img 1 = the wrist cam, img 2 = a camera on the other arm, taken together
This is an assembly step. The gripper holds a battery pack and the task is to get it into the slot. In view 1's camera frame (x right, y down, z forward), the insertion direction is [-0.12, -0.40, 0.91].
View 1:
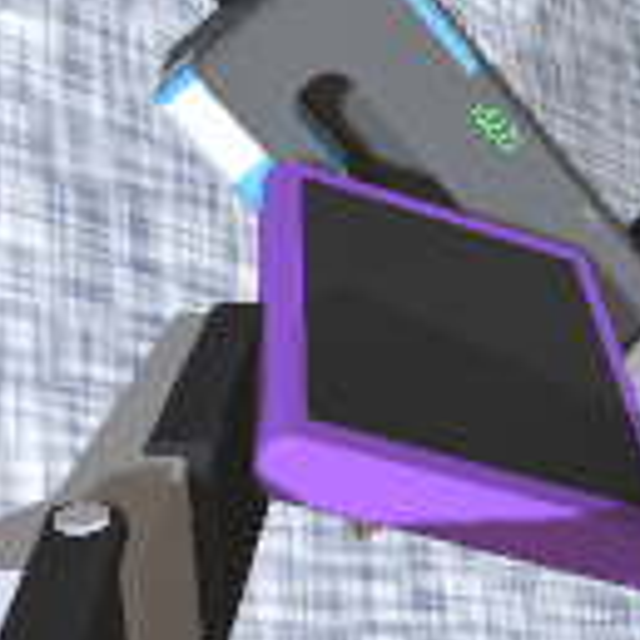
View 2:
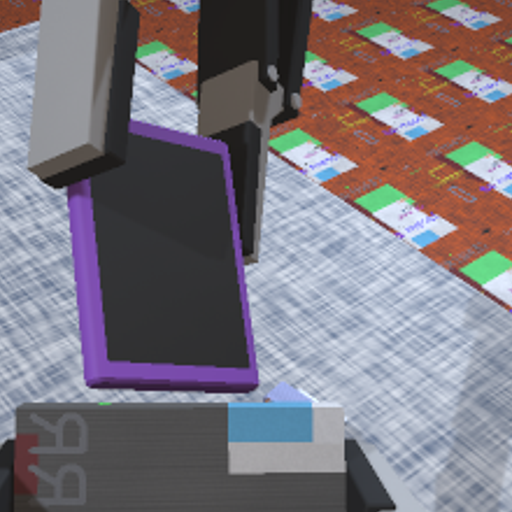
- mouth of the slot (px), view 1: (423, 214)
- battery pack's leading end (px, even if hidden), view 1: (427, 228)
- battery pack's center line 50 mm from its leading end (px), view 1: (461, 407)
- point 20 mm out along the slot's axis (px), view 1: (433, 257)
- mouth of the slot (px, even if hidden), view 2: (178, 413)
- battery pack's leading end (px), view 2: (177, 388)
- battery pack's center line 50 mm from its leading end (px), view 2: (157, 210)
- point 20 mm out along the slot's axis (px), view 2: (177, 338)
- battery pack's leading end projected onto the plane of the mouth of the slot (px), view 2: (177, 413)
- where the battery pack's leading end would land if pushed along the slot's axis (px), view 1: (424, 214)
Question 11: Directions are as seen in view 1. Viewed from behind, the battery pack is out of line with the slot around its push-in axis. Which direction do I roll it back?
Clockwise
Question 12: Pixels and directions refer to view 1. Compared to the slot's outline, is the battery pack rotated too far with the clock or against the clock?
against
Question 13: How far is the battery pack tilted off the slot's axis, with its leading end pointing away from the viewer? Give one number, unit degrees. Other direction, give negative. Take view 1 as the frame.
-7.6
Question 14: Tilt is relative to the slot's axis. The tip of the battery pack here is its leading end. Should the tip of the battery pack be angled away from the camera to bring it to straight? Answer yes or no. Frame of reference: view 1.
yes
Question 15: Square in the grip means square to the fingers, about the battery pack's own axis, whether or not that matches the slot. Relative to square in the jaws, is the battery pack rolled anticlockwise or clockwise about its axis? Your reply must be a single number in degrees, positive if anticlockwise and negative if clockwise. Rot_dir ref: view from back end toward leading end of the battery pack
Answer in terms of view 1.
-22.1
